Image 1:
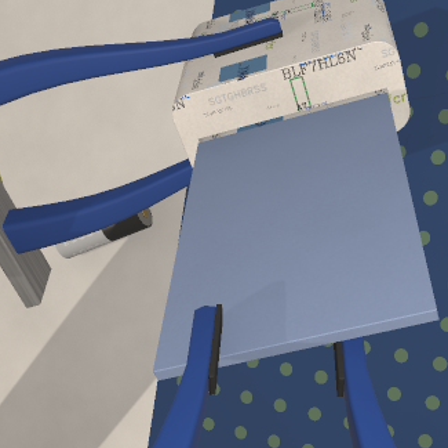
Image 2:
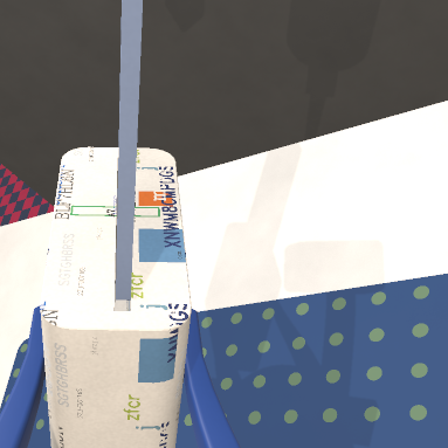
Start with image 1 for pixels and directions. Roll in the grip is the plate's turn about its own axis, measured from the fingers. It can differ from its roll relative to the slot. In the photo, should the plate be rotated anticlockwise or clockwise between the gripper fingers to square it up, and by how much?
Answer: It should be rotated 17° clockwise between the fingers.
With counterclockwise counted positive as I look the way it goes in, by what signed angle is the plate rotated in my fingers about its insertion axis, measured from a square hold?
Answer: 17°
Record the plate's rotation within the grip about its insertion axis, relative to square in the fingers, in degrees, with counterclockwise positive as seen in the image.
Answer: +17°
